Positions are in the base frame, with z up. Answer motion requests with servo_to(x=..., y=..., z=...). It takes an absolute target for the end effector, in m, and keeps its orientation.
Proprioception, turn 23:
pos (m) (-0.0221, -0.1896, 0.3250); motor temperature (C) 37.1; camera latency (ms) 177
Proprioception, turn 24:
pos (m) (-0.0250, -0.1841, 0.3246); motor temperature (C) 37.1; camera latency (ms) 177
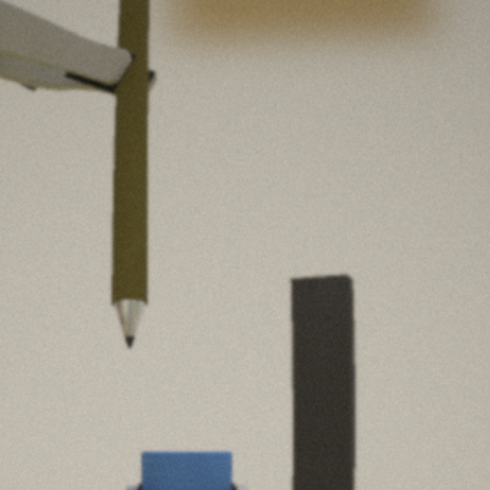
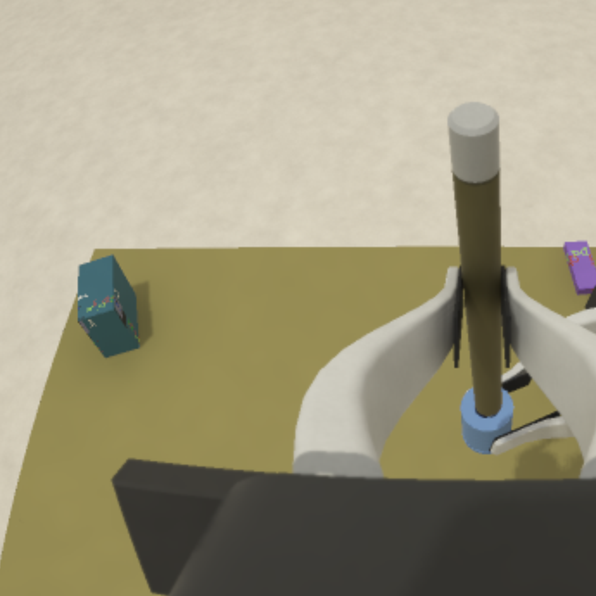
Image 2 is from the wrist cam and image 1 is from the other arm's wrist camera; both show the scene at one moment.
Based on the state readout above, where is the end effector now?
(-0.0250, -0.1841, 0.3246)
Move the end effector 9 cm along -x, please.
servo_to(x=-0.1150, y=-0.1841, z=0.3246)
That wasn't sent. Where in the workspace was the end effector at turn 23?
(-0.0221, -0.1896, 0.3250)
